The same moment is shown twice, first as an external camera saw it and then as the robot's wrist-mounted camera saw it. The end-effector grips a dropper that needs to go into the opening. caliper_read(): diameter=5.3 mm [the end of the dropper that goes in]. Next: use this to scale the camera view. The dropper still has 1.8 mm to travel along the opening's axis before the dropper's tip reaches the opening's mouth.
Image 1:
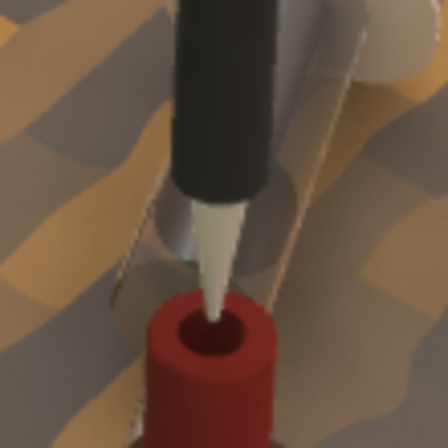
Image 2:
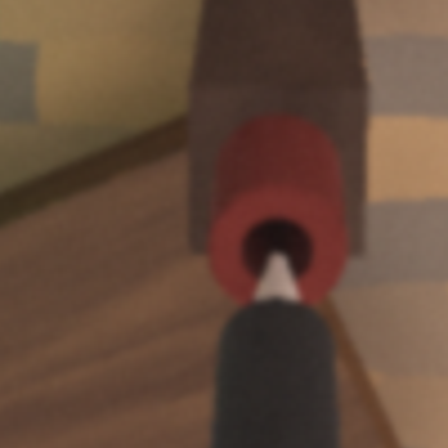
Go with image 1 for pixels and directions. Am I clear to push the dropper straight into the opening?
Yes. It's lined up and straight, so guide it straight in.

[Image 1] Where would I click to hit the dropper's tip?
[213, 316]

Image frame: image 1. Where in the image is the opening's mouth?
[212, 332]

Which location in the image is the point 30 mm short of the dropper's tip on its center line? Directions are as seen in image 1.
[225, 47]

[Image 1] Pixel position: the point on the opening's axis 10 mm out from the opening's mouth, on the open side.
[216, 245]

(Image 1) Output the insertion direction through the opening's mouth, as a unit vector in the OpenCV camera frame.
[-0.04, 0.83, 0.55]

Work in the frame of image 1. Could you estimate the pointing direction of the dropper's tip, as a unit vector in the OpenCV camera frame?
[-0.04, 0.83, 0.55]

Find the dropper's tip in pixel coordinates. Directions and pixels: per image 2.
[277, 260]

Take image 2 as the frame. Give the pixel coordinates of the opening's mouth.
[277, 251]

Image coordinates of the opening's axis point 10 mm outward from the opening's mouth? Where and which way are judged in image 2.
[277, 302]

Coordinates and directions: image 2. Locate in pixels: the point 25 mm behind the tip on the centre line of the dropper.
[275, 405]

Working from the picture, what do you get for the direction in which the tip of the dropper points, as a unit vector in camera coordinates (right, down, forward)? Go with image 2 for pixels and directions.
[0.02, -0.38, 0.93]

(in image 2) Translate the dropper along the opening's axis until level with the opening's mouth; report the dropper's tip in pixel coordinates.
[277, 251]

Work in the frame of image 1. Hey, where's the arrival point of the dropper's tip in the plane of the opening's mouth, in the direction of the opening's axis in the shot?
[212, 332]
